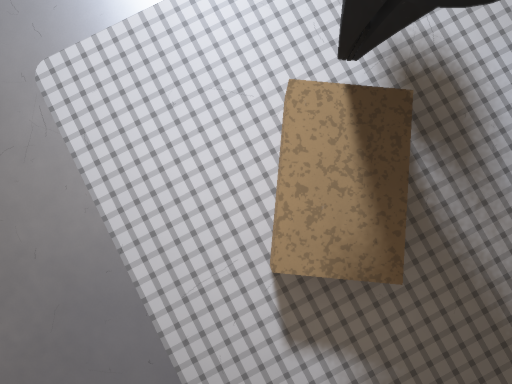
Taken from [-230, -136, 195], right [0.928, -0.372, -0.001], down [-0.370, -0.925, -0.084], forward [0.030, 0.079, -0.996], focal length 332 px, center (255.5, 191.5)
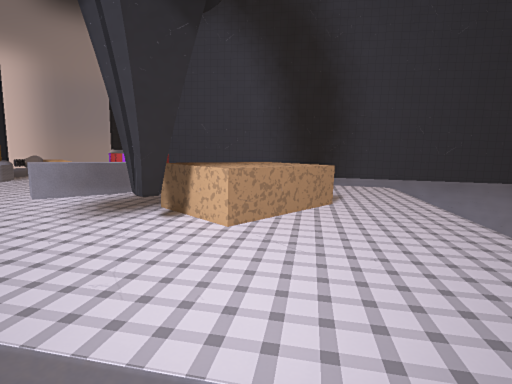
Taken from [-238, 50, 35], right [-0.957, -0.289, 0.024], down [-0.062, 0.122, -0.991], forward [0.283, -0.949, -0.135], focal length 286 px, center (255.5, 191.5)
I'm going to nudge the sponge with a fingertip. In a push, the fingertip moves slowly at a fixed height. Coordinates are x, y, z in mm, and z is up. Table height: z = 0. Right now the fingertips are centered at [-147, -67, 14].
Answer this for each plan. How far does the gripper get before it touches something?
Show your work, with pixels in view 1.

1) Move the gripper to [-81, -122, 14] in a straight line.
Path of the gripper's tip: [346, 53] to [493, 98]
Height above the table: 14 mm to 14 mm
Nothing is in the way.
Answer: All the way
